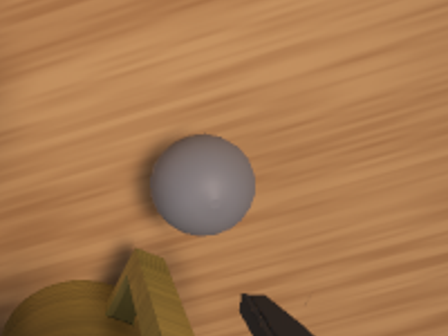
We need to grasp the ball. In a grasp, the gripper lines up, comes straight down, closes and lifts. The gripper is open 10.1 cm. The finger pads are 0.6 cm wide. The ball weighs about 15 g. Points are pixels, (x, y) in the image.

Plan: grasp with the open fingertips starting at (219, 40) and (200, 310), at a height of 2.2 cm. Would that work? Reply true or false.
true
